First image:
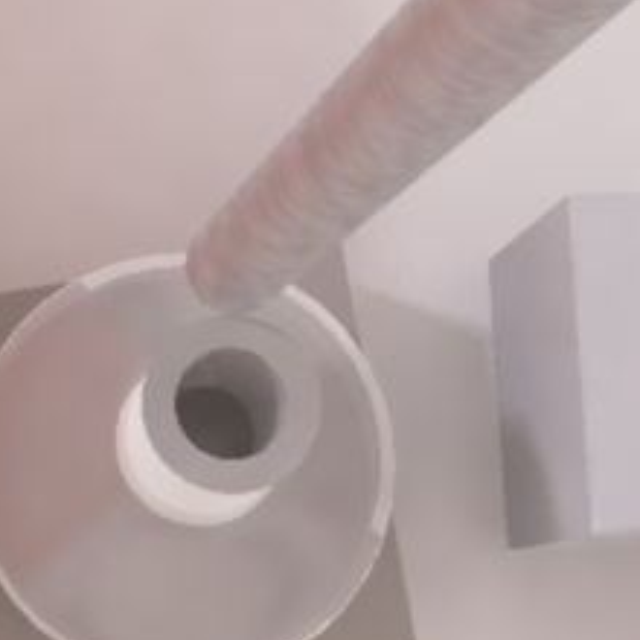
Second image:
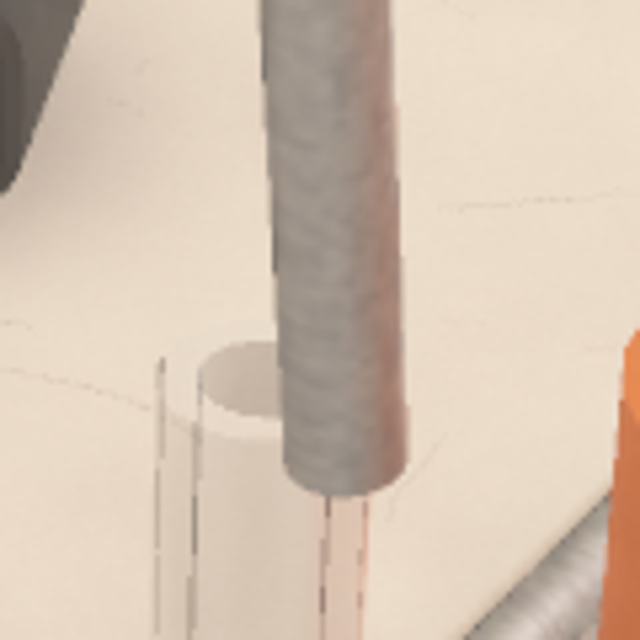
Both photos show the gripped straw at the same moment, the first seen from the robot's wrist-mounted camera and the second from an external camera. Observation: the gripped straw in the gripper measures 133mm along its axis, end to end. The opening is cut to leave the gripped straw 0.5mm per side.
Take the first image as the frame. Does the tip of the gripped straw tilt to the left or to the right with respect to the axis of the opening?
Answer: Left
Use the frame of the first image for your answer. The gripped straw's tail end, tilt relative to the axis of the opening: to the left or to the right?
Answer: Right
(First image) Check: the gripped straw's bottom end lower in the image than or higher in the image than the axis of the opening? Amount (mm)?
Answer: Higher, 10.7 mm
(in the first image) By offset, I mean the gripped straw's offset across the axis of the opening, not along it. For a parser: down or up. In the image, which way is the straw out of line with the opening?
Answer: up
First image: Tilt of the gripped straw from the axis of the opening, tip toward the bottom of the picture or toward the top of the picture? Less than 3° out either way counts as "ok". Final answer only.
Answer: ok
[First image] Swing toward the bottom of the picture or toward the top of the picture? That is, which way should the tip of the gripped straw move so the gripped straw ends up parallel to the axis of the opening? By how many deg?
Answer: Up, 2°
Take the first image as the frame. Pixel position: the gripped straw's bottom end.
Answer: (234, 266)
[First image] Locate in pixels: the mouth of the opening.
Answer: (231, 403)
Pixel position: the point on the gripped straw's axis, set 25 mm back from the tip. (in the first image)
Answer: (305, 197)
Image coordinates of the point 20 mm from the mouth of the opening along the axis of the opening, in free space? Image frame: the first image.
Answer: (254, 376)
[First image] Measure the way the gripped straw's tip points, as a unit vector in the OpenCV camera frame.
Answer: [-0.07, 0.19, 0.98]
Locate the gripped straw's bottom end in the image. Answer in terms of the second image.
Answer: (345, 457)
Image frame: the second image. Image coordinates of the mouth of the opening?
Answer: (267, 378)
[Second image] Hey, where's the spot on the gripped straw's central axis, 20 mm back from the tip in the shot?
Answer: (334, 195)
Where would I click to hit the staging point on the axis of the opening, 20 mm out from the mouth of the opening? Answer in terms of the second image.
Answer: (279, 103)
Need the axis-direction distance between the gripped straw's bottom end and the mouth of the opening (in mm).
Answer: 0.6 mm
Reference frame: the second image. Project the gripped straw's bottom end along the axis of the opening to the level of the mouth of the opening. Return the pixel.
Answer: (345, 466)
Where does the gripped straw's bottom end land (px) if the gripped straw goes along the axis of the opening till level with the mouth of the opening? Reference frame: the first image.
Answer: (233, 267)
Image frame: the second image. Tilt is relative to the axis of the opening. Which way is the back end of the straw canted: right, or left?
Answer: It's canted left.
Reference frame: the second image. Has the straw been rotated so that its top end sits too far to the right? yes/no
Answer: no
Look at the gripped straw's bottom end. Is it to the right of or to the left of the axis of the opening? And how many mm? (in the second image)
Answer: Right, 5.2 mm
